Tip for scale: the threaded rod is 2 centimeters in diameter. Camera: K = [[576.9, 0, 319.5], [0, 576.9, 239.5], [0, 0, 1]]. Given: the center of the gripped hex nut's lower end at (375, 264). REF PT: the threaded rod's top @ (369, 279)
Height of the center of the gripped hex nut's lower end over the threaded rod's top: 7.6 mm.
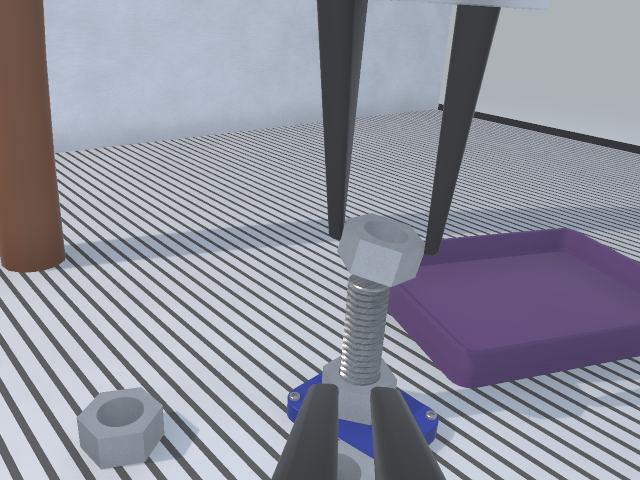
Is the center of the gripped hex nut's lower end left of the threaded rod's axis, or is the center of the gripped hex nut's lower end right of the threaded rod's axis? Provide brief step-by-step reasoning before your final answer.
Bottom at (375, 264), threaded rod at (369, 279)
Gap along the axis ≈ 7.6 mm
Pushed straight on, it lands at (373, 280)
Its miss has a component of 4.4 px right
Scale that way ≈ 2.2 px/mm
Offset = 4.4 / 2.2 = 2.0 mm
=> Right

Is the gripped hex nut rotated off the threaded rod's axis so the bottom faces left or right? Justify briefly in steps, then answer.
Bottom at (375, 264)
10 mm back along its center line: (381, 245)
If it were straight, that would be at (377, 244)
The difference has a component of 4.2 px right
At about 2.26 px/mm, that's 4.2 / 2.26 = 1.9 mm
Its top leans asin(1.9 / 10) = 11° that way, so its bottom points left
=> Left

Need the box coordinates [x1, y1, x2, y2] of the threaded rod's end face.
[349, 271, 389, 289]

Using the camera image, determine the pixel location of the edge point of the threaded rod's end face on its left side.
(349, 277)

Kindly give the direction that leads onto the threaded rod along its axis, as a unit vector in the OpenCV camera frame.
[-0.06, 0.92, 0.39]

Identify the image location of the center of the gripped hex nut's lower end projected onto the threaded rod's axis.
(371, 264)

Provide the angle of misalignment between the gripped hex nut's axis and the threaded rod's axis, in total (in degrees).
11
